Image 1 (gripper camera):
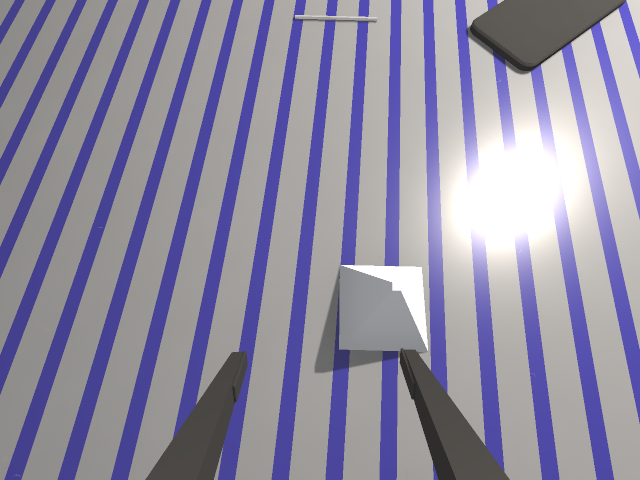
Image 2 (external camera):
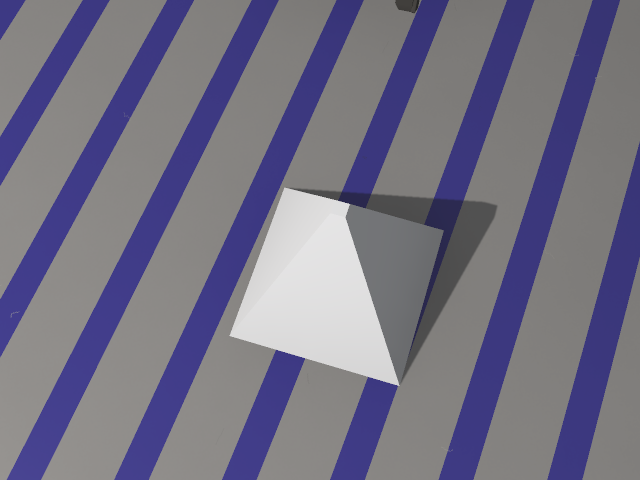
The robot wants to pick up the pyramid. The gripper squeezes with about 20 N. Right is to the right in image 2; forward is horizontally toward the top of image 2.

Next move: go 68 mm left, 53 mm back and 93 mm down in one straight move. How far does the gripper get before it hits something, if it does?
About 115 mm
